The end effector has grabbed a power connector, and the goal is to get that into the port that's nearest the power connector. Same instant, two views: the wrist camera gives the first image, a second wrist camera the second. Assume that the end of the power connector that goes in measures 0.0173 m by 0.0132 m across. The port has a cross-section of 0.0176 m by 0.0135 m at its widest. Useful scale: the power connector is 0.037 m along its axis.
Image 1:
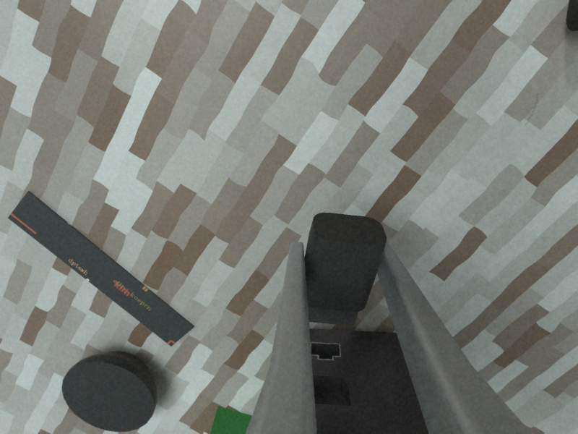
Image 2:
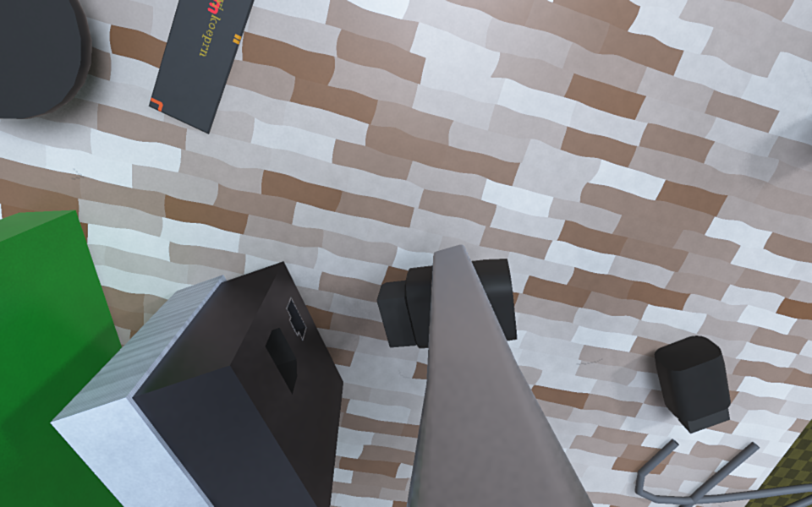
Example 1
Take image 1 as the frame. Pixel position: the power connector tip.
(328, 309)
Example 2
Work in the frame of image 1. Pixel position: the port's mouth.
(326, 389)
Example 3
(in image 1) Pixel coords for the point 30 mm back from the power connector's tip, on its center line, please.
(344, 245)
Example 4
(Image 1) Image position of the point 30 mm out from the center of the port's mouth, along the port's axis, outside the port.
(329, 325)
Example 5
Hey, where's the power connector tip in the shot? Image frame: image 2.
(386, 311)
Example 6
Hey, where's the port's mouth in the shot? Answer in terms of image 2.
(283, 356)
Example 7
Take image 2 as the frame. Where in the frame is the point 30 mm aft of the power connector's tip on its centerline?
(487, 301)
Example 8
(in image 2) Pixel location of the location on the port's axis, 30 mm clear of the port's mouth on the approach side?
(380, 325)
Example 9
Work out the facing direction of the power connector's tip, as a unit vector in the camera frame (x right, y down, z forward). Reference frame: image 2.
[-0.97, 0.12, 0.19]
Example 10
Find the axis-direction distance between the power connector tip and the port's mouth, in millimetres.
32 mm
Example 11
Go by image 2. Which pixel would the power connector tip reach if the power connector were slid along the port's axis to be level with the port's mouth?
(287, 343)
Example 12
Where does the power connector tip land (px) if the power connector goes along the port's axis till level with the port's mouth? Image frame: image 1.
(325, 377)
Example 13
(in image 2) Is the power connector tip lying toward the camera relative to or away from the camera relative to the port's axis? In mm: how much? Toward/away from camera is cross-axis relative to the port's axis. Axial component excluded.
away, 5 mm
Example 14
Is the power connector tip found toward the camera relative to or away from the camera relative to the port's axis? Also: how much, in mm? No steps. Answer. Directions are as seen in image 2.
away, 5 mm
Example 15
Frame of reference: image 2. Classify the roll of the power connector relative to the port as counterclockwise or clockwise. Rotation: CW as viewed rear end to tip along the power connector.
counterclockwise
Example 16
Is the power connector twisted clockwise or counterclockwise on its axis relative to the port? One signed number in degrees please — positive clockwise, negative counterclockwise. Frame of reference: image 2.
-4
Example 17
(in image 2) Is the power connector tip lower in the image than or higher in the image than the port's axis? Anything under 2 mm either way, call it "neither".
higher
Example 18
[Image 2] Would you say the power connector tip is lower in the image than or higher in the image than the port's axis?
higher
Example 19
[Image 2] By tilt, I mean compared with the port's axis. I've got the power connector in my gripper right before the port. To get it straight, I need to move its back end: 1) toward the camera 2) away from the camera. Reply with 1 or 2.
2
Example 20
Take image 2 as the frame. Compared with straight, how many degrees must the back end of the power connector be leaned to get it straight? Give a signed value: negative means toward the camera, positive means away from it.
+6°
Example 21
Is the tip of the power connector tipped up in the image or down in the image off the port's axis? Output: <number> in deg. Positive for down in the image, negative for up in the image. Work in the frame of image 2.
-12
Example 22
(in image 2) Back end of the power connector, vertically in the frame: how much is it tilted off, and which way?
12°, down
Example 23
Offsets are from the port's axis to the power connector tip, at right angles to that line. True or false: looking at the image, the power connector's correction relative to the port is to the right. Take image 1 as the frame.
True
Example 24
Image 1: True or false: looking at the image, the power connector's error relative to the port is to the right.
False
